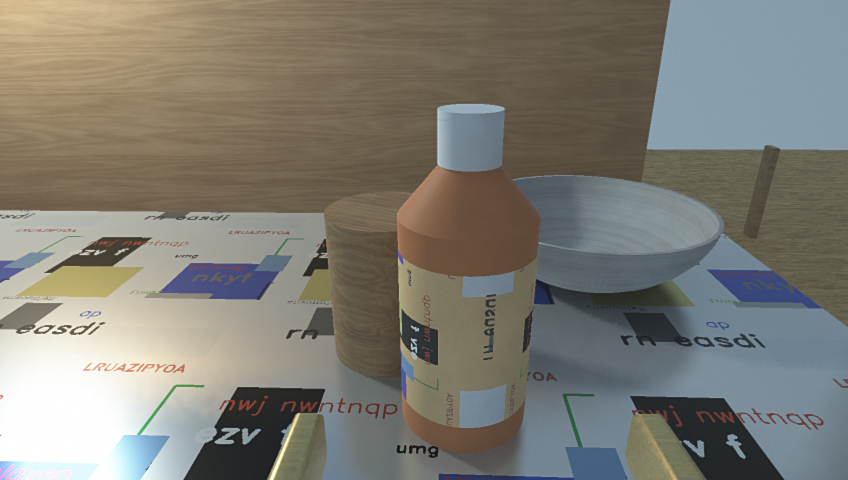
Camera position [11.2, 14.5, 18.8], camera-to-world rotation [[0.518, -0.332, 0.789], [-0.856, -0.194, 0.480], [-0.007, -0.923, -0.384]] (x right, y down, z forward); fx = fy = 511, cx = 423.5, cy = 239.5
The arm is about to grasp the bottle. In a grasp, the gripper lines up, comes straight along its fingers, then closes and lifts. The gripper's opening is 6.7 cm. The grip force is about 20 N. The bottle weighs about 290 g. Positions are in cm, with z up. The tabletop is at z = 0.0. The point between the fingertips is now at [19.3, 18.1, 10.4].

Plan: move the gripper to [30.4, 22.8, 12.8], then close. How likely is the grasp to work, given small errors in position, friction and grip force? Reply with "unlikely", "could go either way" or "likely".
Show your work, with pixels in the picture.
Open fingertips: [412, 181] and [573, 181]
Their height above the table: 12.8 cm
Way in: clear.
The fingers overlap it by 1.1 cm from their tips.
They meet a corner or a slope.
That's too steep for friction to hold.
Answer: unlikely
